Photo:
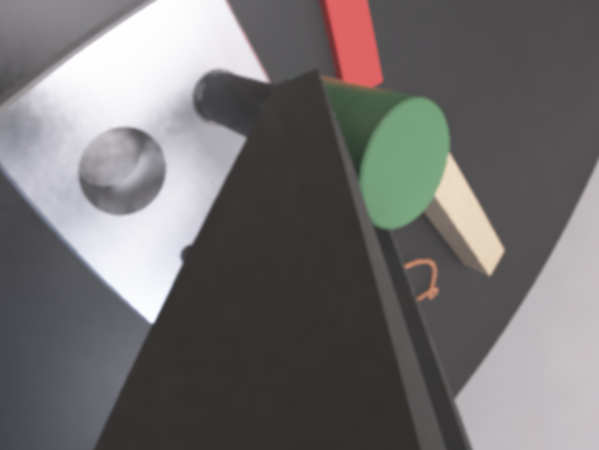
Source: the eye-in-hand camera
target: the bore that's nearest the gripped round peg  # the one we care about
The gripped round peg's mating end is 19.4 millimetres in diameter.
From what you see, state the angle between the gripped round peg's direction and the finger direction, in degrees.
41
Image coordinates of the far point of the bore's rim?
x=240, y=104
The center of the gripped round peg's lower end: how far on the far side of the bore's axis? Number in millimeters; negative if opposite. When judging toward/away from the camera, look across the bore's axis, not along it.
-0.6
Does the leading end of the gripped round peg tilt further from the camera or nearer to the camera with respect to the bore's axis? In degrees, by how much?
2 degrees nearer
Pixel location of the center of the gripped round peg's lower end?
x=222, y=97
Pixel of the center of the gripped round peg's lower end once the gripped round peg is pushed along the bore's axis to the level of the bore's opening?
x=217, y=95
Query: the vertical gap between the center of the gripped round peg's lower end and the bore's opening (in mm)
4.5
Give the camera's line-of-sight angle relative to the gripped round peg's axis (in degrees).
28
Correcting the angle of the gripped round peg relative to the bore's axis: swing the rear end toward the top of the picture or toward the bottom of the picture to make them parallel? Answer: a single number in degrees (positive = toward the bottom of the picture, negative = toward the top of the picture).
-1
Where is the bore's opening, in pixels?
x=218, y=97
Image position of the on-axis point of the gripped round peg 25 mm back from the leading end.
x=257, y=110
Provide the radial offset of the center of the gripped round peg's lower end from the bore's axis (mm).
0.7
